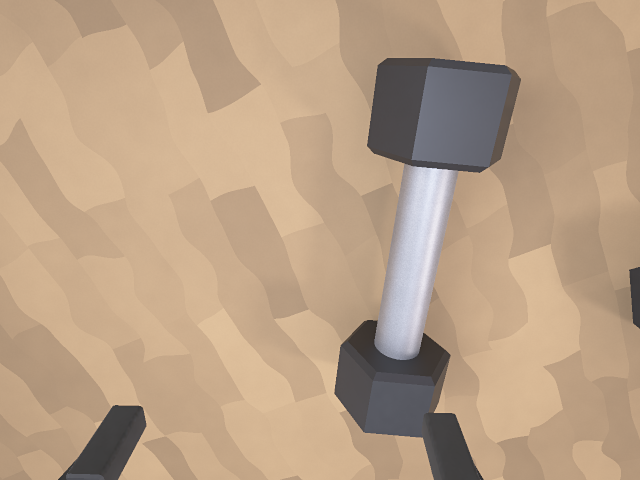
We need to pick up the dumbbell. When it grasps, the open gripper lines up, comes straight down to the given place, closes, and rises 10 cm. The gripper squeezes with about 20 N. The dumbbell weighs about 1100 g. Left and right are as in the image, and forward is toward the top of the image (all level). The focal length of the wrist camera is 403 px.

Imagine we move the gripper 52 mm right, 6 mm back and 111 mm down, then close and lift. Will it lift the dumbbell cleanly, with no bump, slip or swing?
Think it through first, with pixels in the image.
Open fingertips: (343, 256) and (476, 258)
Their height above the table: 21 mm
Way in: clear.
The fingers overlap it by 16 mm from their tips.
Width at the pads: 24 mm
Once gripped, the pads press on it about 5° from head-on.
Weight: about 1100 g
Center of mass: (413, 260), 0 mm horizontally from the middle of where it's gripped
The pads can hold that.
Answer: Yes
